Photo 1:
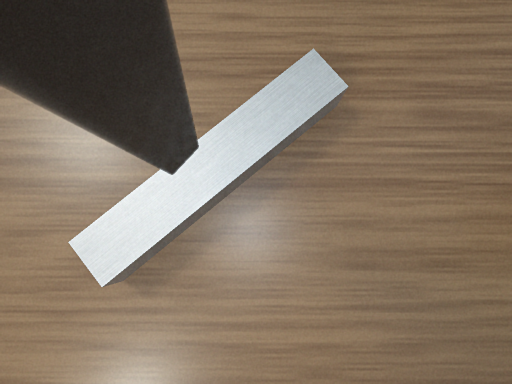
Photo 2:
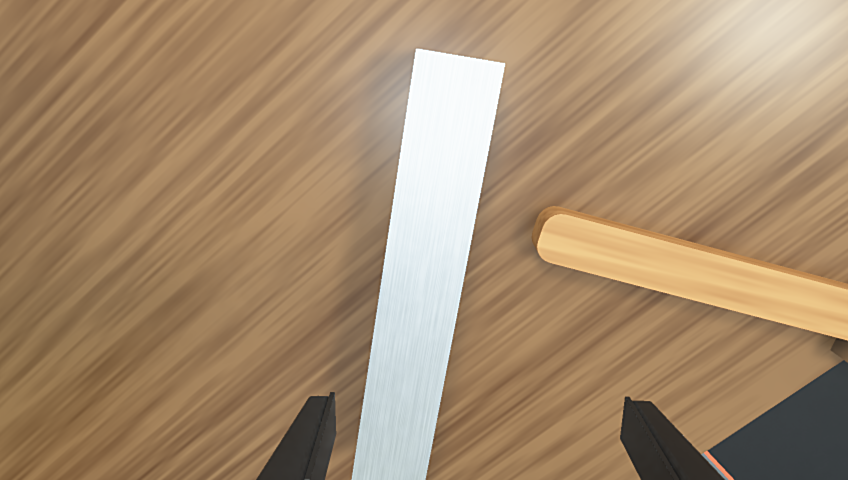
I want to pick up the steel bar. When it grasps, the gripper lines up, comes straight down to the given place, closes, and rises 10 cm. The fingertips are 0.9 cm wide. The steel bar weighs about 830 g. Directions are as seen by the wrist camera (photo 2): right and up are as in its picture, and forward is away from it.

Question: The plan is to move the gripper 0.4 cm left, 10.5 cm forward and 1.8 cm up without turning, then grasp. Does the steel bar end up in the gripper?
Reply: Yes

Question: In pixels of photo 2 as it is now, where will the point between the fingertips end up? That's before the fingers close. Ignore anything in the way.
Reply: (440, 279)

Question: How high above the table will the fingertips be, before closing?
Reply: 1.1 cm

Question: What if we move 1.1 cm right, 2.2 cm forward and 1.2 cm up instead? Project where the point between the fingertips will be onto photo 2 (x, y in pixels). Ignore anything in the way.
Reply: (519, 330)

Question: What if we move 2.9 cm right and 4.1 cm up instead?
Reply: (637, 187)

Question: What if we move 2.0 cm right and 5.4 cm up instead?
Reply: (586, 120)
